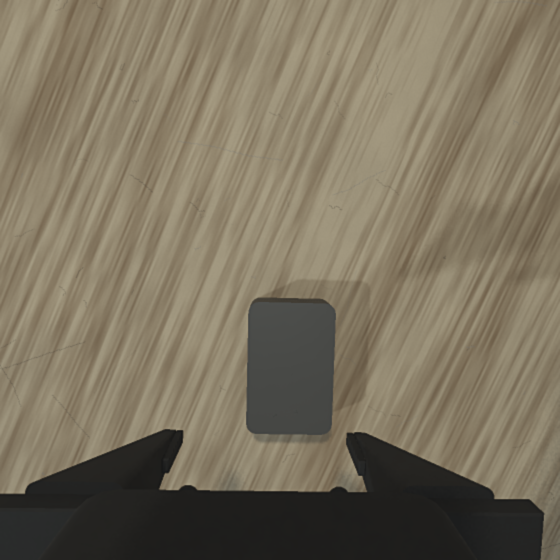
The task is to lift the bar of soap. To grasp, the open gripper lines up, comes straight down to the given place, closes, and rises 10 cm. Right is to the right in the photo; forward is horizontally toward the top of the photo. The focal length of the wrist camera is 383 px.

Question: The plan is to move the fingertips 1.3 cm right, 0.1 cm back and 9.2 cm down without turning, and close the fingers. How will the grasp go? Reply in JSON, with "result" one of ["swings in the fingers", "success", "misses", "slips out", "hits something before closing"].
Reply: {"result": "success"}

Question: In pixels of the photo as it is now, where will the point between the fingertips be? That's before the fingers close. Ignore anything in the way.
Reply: (288, 366)

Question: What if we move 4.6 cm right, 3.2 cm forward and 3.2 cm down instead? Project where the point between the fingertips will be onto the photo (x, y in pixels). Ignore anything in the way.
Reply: (366, 333)

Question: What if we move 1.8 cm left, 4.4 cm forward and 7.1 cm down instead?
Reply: (233, 298)
